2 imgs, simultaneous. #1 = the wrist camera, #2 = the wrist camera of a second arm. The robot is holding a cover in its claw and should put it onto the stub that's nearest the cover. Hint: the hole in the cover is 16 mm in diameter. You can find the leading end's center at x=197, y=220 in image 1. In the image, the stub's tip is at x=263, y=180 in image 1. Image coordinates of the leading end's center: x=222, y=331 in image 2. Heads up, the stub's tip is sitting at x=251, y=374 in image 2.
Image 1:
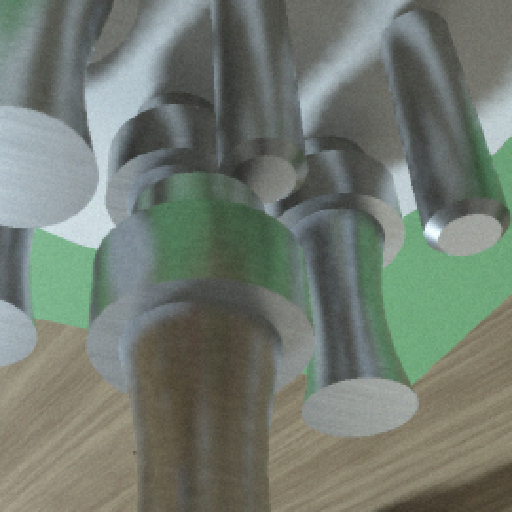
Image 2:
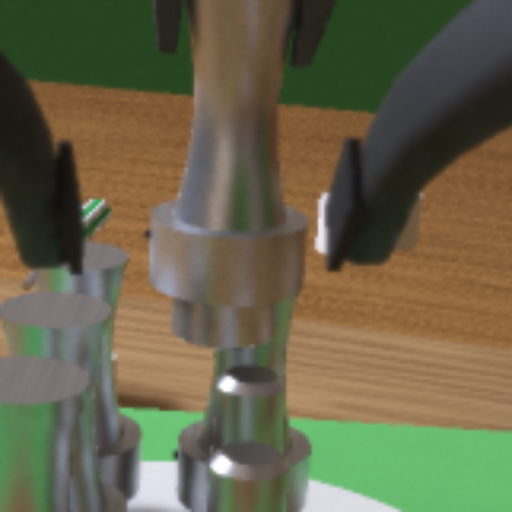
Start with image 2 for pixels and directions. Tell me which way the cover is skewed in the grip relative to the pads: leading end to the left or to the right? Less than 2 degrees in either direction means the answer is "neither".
Right
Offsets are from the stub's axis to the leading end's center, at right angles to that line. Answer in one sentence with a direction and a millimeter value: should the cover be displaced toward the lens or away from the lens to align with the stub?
It should be displaced 9.1 mm toward the lens.
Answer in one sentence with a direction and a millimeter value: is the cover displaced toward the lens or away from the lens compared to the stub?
It is displaced 9.1 mm away from the lens.
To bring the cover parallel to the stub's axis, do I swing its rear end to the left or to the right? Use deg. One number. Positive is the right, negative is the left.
0.0
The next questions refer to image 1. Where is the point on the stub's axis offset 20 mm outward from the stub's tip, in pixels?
x=271, y=274
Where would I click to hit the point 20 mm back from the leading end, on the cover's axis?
x=199, y=319
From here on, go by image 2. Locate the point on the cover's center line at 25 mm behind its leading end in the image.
x=229, y=219
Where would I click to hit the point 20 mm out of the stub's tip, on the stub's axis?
x=257, y=284
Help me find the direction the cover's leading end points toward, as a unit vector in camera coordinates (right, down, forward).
[-0.03, 0.93, 0.38]
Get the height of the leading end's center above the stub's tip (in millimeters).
6.0 mm
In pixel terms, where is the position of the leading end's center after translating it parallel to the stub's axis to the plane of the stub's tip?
x=221, y=357
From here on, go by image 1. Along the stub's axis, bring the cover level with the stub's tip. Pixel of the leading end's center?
x=197, y=194
